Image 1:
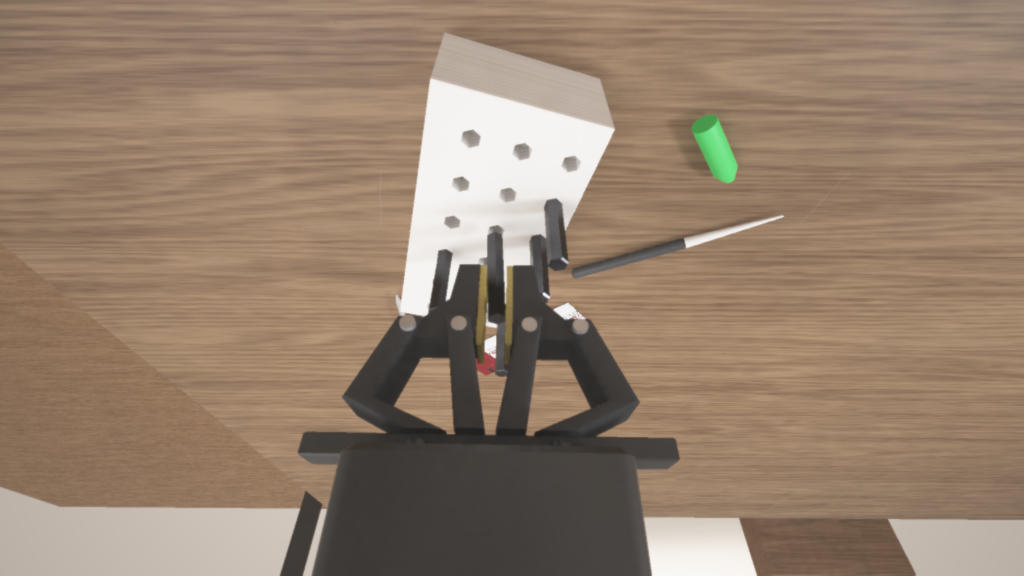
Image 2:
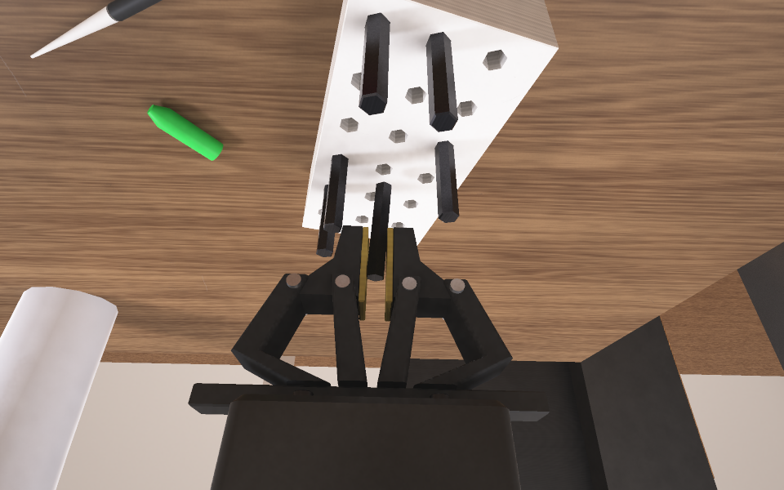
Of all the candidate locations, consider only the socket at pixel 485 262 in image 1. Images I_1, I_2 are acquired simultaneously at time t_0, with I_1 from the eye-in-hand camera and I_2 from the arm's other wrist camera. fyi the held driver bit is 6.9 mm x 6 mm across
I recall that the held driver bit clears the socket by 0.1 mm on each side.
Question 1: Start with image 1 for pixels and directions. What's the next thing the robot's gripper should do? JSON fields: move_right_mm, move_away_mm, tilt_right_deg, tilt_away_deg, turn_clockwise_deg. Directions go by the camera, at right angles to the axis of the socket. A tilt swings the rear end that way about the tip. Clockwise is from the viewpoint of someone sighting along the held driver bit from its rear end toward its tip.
{"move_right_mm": -3.1, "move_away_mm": 20.6, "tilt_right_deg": -3, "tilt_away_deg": 1, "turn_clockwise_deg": 14}
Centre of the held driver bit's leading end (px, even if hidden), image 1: [494, 237]
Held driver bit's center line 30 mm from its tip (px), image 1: [496, 297]
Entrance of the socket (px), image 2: [398, 136]
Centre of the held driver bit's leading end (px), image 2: [383, 186]
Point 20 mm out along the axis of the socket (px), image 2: [397, 181]
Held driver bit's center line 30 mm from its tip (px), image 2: [377, 253]
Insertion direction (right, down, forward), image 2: [0.02, -0.86, 0.50]
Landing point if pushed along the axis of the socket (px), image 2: [384, 173]
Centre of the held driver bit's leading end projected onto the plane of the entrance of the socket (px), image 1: [495, 226]
